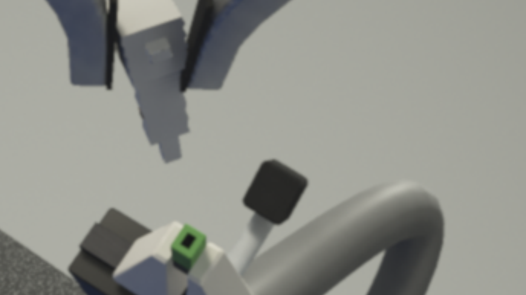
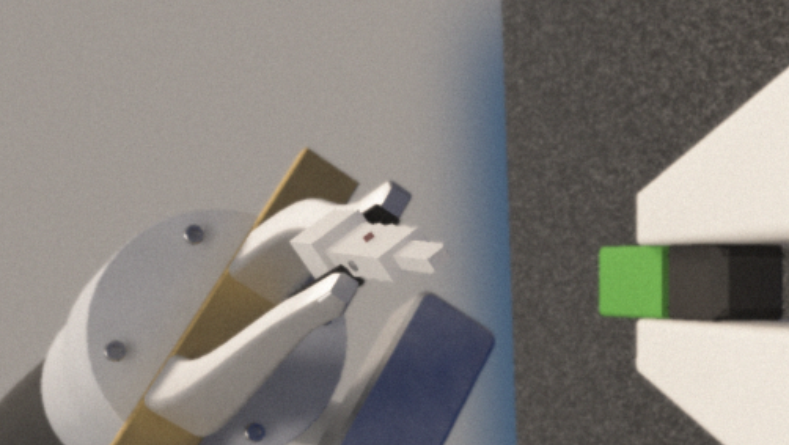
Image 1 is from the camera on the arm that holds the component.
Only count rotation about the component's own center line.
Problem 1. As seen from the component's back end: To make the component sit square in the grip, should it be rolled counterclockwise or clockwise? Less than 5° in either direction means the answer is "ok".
clockwise

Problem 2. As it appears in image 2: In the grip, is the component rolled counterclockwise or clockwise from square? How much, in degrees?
clockwise, 18°

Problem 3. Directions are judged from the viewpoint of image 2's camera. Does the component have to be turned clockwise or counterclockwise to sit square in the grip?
counterclockwise

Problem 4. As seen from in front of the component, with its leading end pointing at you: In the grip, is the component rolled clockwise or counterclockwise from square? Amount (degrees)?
clockwise, 18°
